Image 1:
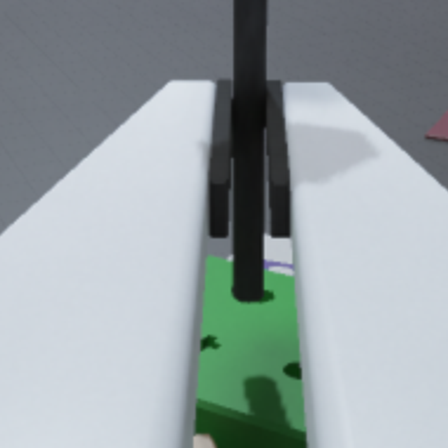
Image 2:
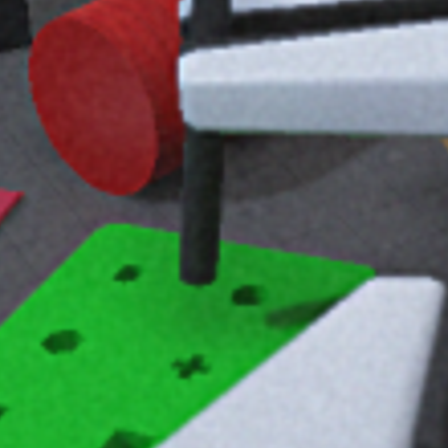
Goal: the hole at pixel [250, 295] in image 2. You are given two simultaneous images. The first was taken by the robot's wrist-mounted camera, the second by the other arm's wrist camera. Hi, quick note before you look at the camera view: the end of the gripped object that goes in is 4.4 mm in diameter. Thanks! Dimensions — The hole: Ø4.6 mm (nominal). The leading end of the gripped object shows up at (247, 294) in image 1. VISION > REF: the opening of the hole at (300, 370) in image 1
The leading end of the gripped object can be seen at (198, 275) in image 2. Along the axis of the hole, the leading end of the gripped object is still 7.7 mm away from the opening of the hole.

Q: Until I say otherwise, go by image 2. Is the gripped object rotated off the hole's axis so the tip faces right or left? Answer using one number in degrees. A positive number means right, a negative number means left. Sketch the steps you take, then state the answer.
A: Tip at (198, 275)
30 mm back along its center line: (210, 30)
If it were straight, that would be at (174, 33)
The difference has a component of 35.4 px right
At about 9.46 px/mm, that's 35.4 / 9.46 = 3.7 mm
Its upper end leans asin(3.7 / 30) = 7° that way, so its tip points left
Answer: -7
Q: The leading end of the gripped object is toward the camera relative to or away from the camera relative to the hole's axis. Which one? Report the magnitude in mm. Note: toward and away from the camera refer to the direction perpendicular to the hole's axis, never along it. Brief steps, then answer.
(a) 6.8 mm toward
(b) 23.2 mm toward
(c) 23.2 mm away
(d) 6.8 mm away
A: Image 2: tip at (198, 275), hole at (250, 295)
Image 1: tip at (247, 294), hole at (300, 370)
Let g be the gap along the axis, d the offset away from image 2's camera, and s the offset to the right in image 2
s ≈ -5.6 mm
In image 2 it looks 2.8 mm out along the axis: 0.84 g + 0.54 d + 0.01 s = 2.8
In image 1 it looks -7.2 mm across the axis (right is positive): 1.0 d + 0.07 s = -7.2
Solving: g = 7.8 mm, d = -6.8 mm
Answer: a
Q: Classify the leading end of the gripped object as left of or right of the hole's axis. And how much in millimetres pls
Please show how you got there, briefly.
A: Tip at (198, 275), hole at (250, 295)
Gap along the axis ≈ 7.7 mm
Pushed straight in, it lands at (204, 334)
Its miss has a component of 49.8 px left
Scale that way ≈ 8.82 px/mm
Offset = 49.8 / 8.82 = 5.6 mm
Answer: 5.6 mm left
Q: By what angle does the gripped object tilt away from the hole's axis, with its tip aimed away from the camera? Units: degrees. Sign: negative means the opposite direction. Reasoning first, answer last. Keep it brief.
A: If it were straight, the gripped object would be seen about 58° from end-on
It's seen about 59° from end-on
Its upper end leans 59 - 58 = 1° away from the camera, so its tip points toward the camera
Answer: -1
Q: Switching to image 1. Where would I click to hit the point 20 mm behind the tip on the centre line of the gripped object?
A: (248, 157)
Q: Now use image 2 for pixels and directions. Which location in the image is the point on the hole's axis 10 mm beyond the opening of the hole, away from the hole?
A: (243, 220)
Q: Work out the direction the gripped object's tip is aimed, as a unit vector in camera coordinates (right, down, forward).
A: [-0.09, 0.95, 0.30]
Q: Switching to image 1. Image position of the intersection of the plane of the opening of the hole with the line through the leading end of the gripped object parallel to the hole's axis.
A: (247, 348)
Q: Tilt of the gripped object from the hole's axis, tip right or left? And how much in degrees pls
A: 1° left
